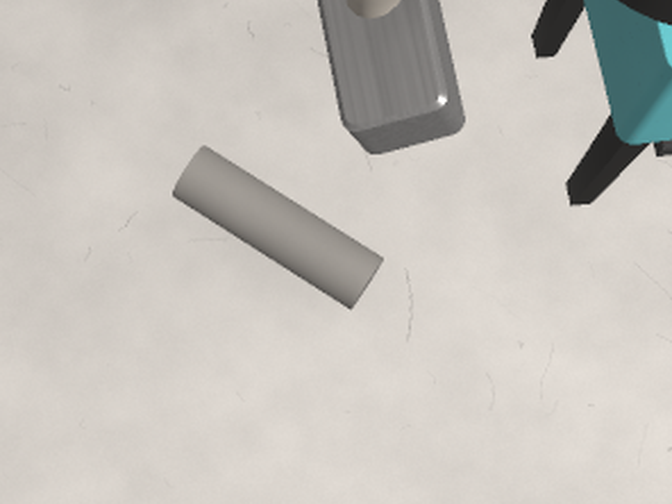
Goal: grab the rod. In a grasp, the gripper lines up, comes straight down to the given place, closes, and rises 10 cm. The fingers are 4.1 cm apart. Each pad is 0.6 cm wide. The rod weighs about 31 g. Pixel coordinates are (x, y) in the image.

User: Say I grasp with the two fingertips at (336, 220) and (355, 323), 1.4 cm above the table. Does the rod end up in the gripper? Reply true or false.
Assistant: false
